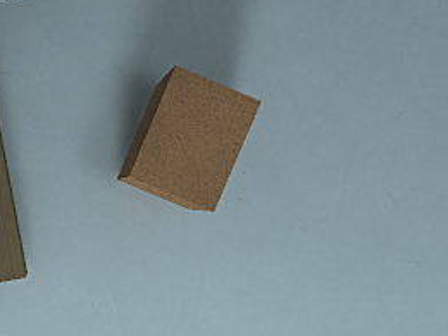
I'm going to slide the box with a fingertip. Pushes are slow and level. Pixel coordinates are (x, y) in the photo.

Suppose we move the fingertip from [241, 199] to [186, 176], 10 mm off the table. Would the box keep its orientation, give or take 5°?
No
